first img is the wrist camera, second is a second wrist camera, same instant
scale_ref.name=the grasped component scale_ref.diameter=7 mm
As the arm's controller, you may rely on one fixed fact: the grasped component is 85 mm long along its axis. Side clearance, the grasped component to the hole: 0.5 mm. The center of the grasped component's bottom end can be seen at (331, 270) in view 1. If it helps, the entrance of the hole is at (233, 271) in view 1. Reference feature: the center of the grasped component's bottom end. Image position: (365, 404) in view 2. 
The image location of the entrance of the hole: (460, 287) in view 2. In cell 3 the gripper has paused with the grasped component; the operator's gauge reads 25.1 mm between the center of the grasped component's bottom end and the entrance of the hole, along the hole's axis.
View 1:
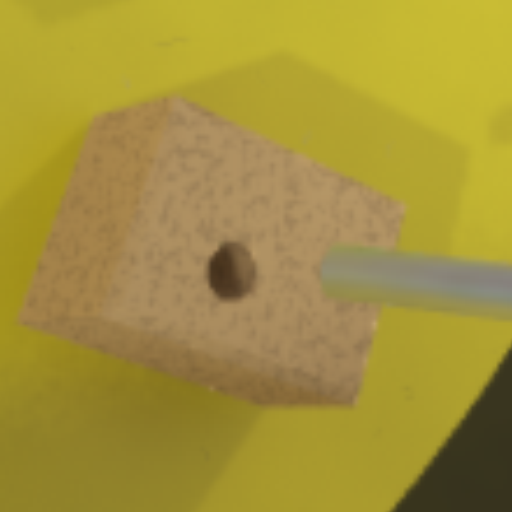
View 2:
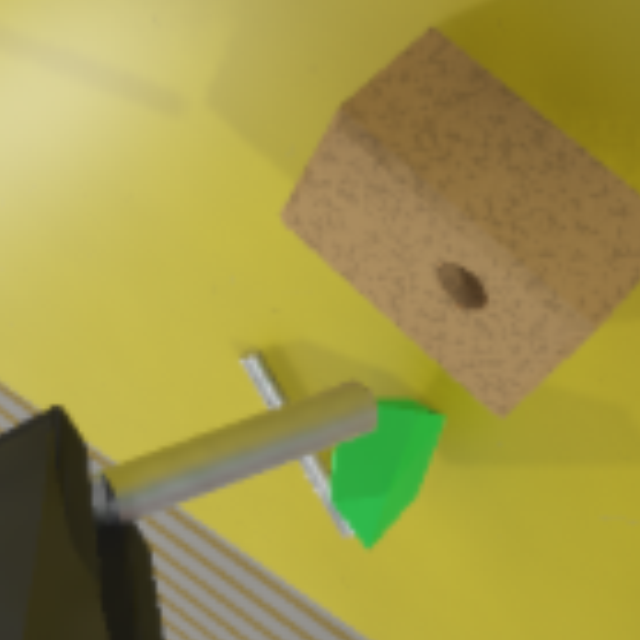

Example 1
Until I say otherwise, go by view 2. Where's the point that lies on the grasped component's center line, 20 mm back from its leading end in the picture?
(232, 453)
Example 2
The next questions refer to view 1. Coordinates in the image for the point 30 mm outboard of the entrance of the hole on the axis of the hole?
(369, 255)
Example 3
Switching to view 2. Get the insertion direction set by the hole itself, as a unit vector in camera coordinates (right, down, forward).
[0.71, -0.53, 0.47]
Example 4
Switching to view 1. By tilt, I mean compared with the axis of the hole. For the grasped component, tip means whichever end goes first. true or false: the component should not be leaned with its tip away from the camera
false
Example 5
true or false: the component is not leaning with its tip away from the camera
true
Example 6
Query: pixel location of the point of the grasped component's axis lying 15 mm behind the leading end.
(433, 282)
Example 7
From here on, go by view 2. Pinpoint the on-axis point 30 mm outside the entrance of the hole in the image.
(327, 424)
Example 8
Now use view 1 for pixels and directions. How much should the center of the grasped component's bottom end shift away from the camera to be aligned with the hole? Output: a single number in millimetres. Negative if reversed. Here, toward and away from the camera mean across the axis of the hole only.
2.4
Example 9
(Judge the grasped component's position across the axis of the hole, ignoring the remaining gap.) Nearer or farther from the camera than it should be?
nearer
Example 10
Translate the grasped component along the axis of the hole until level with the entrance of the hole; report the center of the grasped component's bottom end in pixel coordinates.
(219, 282)
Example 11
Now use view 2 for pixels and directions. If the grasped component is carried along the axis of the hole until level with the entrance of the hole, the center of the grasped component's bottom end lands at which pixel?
(475, 289)
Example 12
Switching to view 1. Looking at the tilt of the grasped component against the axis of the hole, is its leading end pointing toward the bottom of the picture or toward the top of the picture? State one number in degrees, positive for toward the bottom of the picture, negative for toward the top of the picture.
-11
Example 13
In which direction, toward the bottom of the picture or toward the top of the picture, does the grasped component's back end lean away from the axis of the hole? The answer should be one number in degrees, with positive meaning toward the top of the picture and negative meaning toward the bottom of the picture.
-11
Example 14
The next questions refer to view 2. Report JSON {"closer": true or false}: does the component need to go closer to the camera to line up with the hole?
{"closer": false}
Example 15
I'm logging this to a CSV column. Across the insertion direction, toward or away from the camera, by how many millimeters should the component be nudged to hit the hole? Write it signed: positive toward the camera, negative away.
-2.2
